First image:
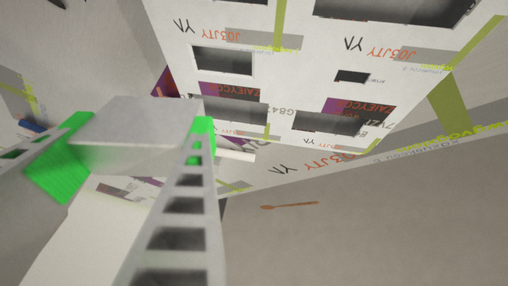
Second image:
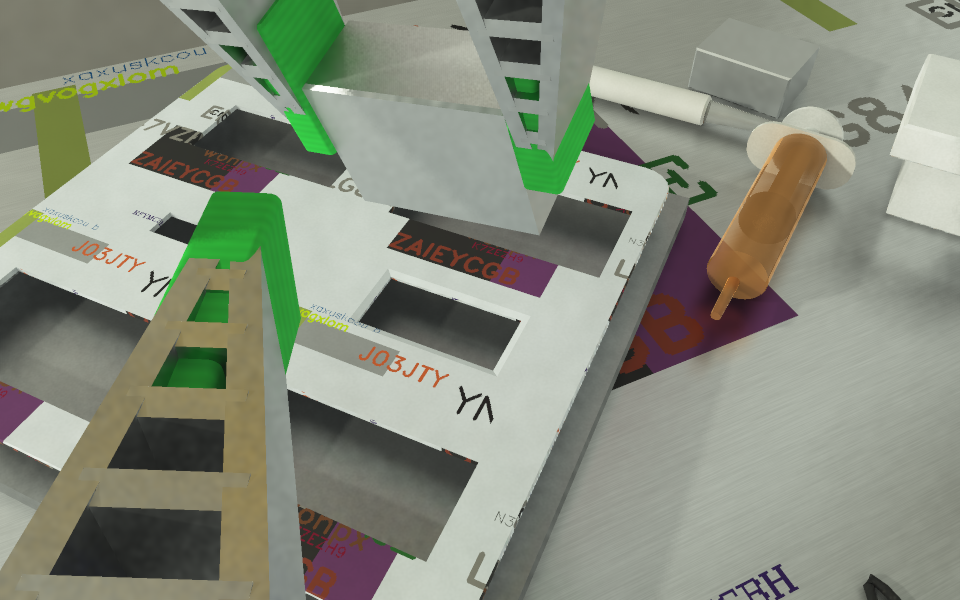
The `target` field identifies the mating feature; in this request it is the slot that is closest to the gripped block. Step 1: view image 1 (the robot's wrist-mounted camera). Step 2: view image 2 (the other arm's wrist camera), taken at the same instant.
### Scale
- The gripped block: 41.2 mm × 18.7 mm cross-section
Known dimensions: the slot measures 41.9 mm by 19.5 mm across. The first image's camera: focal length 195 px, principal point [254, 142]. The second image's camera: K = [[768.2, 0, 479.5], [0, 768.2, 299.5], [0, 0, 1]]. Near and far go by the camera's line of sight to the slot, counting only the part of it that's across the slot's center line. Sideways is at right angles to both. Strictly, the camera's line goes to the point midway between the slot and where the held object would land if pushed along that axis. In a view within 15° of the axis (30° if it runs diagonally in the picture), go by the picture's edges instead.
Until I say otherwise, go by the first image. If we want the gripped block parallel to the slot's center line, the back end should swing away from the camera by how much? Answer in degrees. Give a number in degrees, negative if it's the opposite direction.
+17
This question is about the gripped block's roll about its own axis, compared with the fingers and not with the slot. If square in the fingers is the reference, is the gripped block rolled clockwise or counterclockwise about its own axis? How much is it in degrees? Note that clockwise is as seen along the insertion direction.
0°
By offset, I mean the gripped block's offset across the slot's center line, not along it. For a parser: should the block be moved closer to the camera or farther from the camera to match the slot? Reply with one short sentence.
It should be moved farther from the camera.
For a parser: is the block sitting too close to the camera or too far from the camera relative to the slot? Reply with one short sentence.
It is too close to the camera.
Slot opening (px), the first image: [222, 62]
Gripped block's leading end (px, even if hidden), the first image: [165, 112]
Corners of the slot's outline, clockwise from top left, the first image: [190, 45], [251, 52], [251, 77], [197, 70]
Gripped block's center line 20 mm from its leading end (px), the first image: [148, 138]
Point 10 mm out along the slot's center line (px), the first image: [218, 71]
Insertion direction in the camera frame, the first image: [0.17, -0.83, 0.54]
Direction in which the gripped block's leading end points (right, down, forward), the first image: [0.02, -0.68, 0.74]
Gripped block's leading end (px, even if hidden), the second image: [466, 185]
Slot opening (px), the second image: [439, 319]
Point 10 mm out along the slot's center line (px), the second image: [437, 294]
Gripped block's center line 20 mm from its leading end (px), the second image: [440, 116]
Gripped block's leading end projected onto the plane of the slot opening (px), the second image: [469, 358]
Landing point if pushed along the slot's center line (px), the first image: [200, 47]
